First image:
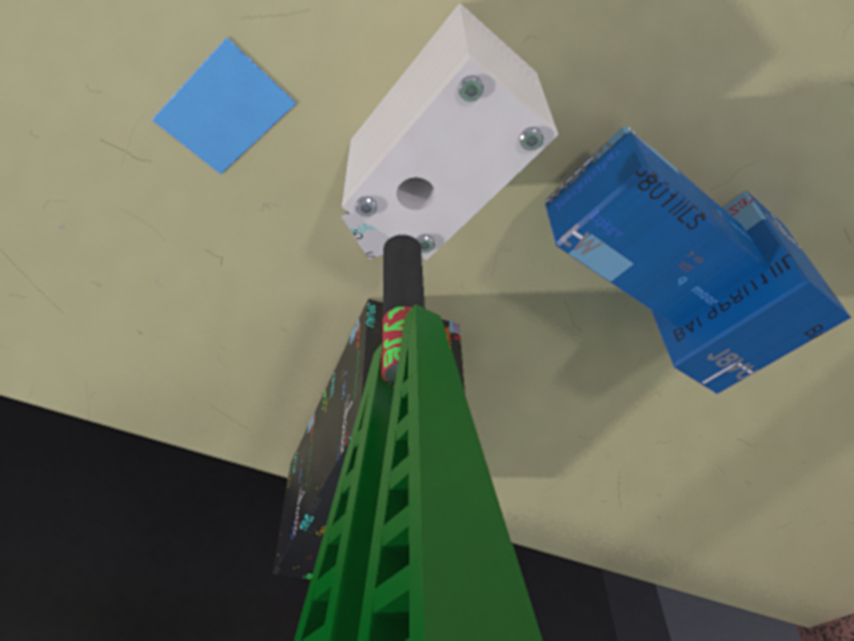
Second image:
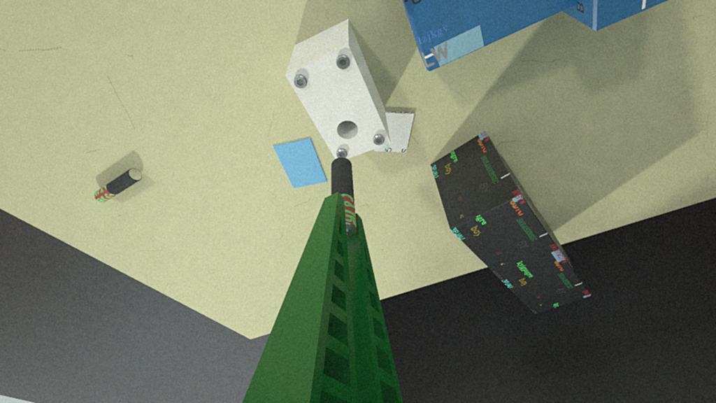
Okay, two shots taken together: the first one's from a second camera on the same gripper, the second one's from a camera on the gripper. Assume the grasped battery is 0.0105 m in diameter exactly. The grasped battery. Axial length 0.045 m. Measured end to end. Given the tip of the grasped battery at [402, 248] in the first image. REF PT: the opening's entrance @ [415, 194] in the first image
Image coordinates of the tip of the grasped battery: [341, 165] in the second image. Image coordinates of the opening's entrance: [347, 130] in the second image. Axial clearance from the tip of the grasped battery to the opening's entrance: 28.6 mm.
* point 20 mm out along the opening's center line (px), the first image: [416, 233]
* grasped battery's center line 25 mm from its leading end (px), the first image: [404, 314]
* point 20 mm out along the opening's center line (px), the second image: [347, 150]
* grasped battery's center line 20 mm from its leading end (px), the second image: [342, 191]
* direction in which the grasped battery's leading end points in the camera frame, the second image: [-0.05, -0.68, 0.73]
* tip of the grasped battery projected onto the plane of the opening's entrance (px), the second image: [341, 134]
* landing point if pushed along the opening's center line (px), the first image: [402, 189]

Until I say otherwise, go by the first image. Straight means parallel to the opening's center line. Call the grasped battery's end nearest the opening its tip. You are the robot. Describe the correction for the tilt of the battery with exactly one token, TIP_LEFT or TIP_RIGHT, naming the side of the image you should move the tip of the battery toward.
TIP_RIGHT

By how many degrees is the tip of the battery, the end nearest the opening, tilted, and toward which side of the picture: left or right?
1.5° to the left

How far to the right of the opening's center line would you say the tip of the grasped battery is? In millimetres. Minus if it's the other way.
-4

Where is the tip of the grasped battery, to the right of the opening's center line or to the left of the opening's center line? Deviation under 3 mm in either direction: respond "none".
left

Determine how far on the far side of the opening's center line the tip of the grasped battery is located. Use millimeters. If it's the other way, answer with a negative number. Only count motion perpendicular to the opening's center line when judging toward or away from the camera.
-2

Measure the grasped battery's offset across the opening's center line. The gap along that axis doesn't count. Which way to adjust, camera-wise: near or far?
Far.

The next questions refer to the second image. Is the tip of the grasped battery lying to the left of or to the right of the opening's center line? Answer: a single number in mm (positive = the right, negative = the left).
-3

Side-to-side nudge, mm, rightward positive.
3 mm
